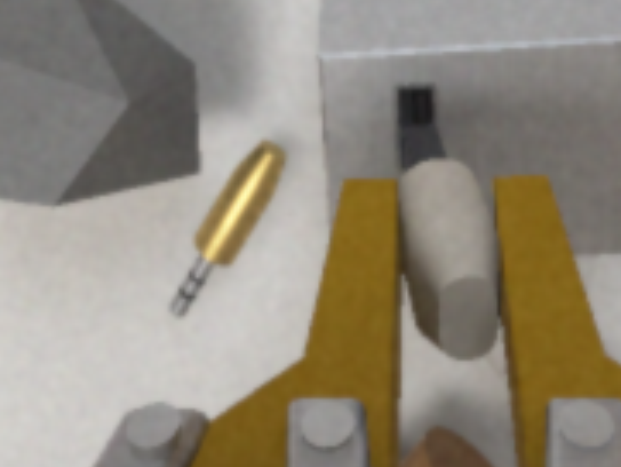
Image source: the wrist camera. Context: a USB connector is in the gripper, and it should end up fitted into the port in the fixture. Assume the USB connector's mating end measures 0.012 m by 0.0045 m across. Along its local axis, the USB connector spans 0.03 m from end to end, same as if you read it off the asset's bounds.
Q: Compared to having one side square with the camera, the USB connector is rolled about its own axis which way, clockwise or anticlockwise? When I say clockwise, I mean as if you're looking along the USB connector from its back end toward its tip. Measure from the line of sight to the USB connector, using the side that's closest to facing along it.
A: Clockwise
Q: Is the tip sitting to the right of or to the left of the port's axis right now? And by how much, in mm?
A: Left, 0.2 mm
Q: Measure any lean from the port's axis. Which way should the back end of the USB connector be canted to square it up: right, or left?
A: It should be canted left.
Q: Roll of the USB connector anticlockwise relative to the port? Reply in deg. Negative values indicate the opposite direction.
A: 0
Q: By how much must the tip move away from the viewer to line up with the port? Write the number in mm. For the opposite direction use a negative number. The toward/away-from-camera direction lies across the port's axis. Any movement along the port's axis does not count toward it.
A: -1.2
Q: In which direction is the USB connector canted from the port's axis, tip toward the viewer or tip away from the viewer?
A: Toward
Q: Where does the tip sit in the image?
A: (421, 163)
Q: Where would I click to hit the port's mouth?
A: (416, 127)
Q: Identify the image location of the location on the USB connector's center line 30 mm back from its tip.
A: (467, 317)
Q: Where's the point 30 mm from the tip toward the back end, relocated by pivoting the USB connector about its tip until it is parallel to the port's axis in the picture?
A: (444, 308)
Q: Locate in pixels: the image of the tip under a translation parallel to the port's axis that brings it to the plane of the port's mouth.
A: (416, 135)
